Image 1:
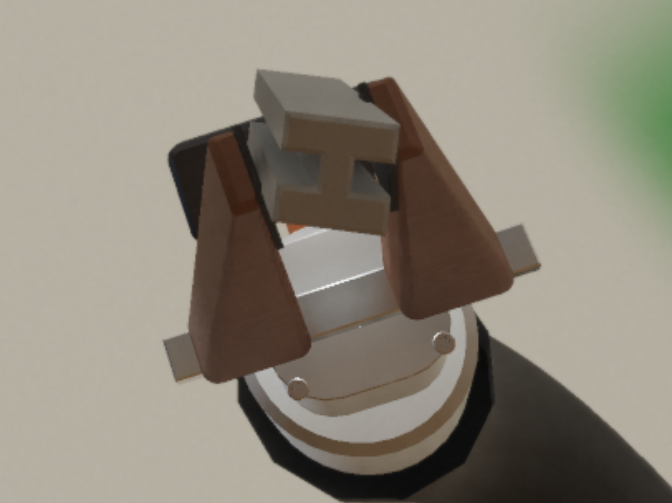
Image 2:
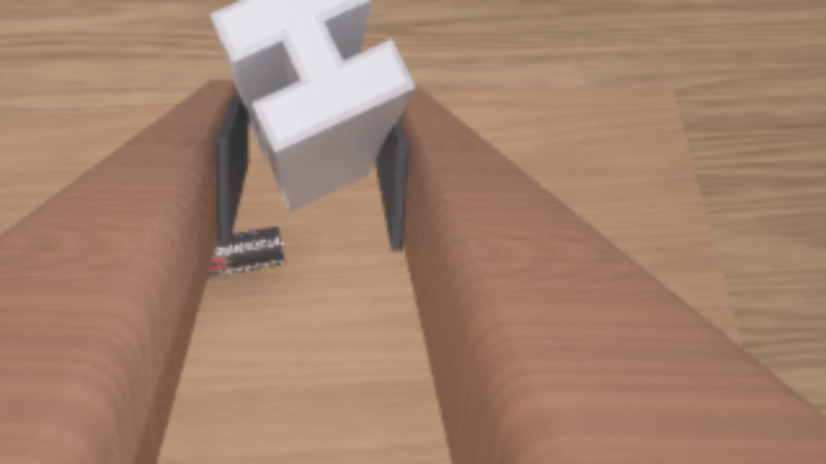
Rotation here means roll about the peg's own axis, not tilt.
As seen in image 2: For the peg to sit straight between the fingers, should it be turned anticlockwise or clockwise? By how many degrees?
26° clockwise
